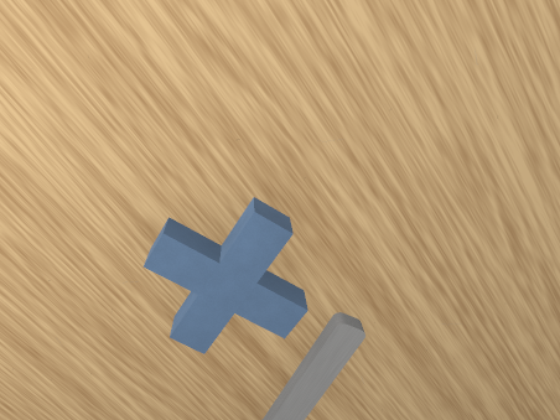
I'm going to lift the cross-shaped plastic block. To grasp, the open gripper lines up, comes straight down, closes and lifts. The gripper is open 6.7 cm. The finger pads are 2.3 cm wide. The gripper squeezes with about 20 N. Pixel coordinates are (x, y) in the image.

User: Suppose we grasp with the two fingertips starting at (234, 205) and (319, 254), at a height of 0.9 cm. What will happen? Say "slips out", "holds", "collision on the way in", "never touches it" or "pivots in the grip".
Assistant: holds
